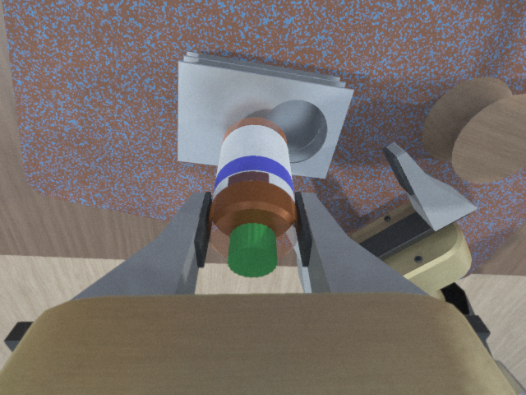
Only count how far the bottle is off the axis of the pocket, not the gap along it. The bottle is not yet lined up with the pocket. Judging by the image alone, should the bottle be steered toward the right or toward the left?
Toward the right

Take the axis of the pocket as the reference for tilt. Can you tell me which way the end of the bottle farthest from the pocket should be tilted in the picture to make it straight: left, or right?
Right

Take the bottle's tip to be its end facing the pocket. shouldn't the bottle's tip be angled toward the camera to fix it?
no
